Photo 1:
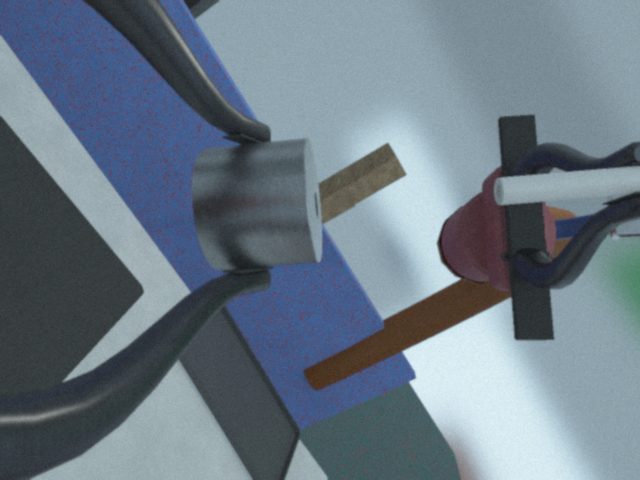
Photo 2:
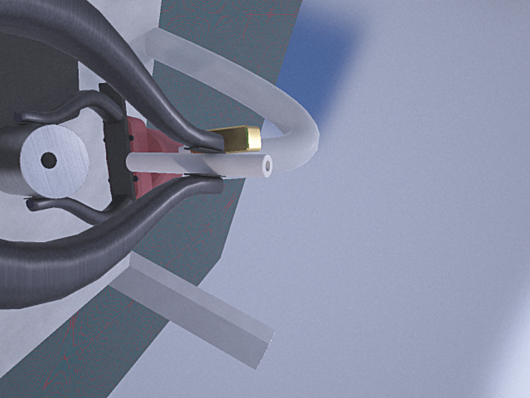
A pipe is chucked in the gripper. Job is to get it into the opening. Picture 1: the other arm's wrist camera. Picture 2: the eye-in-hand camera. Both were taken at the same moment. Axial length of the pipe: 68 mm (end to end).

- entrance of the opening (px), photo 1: (316, 205)
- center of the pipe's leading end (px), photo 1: (498, 191)
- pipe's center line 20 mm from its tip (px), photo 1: (561, 186)
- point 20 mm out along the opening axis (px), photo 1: (376, 199)
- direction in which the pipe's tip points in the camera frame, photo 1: [-1.00, 0.08, 0.05]
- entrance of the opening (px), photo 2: (49, 160)
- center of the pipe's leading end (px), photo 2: (133, 161)
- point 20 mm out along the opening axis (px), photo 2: (75, 161)
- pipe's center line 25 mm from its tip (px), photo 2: (176, 163)
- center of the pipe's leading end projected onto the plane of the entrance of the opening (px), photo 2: (45, 158)
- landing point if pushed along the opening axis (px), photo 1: (317, 208)

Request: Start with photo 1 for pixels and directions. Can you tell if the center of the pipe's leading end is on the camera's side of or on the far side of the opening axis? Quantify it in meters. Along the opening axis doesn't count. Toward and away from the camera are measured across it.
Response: 0.0018 m to the far side

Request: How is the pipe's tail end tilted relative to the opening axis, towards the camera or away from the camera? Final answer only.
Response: away

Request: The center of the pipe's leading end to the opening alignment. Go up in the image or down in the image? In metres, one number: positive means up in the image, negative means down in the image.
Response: 0.0010

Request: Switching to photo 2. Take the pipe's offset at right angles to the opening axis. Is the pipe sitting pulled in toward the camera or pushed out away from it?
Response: Pulled in toward the camera, 2.0 mm.

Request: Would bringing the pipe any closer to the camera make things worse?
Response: Yes
